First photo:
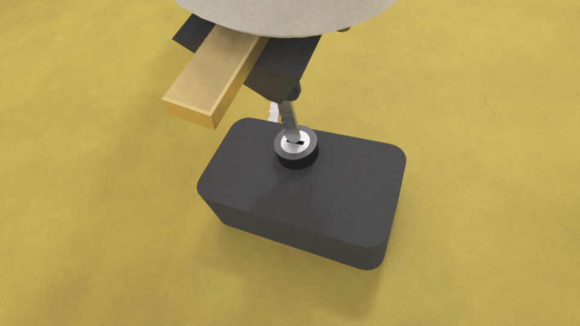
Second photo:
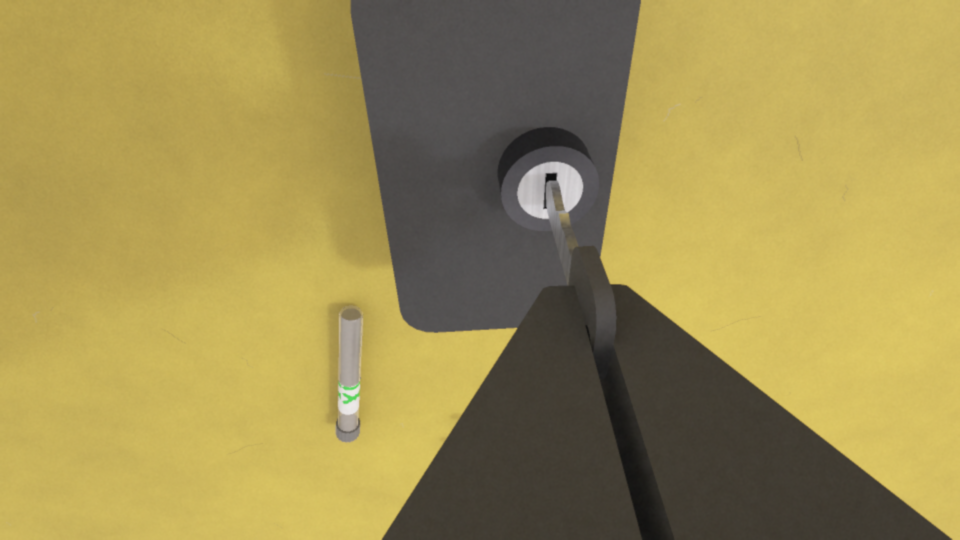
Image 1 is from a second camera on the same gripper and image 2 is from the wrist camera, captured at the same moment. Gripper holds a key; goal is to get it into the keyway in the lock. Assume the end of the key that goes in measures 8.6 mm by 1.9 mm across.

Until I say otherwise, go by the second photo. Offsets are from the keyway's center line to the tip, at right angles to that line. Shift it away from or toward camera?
Away
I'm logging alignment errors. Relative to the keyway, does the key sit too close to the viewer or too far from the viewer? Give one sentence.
It sits too close to the viewer.
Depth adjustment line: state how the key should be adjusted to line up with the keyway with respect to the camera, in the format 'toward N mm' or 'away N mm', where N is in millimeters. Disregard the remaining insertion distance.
away 0.9 mm
